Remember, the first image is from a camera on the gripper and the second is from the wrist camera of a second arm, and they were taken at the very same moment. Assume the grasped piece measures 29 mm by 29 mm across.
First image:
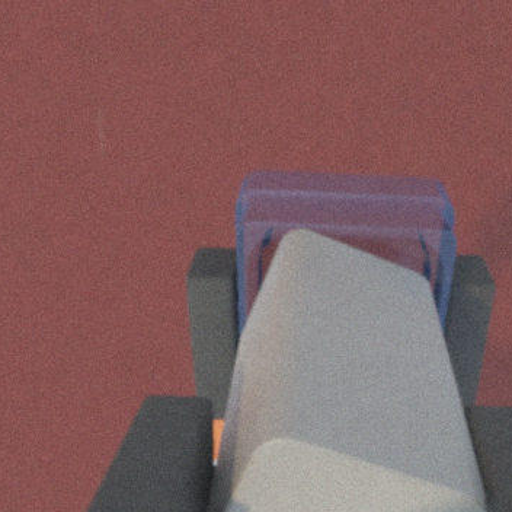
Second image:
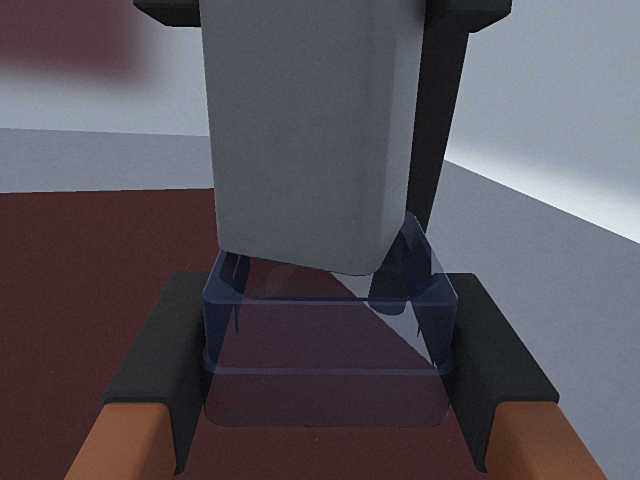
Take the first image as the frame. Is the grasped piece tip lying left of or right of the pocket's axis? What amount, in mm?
Left, 1.7 mm
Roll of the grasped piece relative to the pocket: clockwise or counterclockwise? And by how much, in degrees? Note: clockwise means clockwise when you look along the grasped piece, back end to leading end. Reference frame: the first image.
Clockwise, 21 degrees
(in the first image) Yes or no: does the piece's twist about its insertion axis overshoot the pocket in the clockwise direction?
Yes
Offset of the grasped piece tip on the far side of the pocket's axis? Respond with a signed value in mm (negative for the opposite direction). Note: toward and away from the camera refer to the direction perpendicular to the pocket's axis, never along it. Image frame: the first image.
-2.5
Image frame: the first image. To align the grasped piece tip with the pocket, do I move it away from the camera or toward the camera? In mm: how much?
Away, 2.5 mm
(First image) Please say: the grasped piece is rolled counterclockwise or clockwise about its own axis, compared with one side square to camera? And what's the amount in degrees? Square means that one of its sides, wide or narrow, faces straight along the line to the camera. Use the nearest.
Clockwise, 24 degrees
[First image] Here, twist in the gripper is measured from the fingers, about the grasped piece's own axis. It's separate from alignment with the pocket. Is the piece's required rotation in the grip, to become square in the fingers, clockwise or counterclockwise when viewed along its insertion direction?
Counterclockwise
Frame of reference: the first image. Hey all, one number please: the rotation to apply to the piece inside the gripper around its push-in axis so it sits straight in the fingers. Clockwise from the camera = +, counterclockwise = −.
-21°
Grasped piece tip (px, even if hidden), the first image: x=332, y=316
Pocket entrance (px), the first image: x=342, y=322
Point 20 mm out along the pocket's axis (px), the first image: x=344, y=384
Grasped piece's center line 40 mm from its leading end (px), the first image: x=334, y=463
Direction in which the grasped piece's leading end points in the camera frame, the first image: [-0.01, -0.55, 0.83]
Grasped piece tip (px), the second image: x=317, y=231
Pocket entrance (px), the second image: x=327, y=245
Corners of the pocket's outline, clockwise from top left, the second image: x=251, y=212, x=399, y=214, x=433, y=291, x=226, y=289
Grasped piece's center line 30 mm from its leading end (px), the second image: x=320, y=63
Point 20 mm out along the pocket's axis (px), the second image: x=330, y=138
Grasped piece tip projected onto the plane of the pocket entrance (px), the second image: x=317, y=240
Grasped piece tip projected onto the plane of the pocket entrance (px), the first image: x=332, y=311
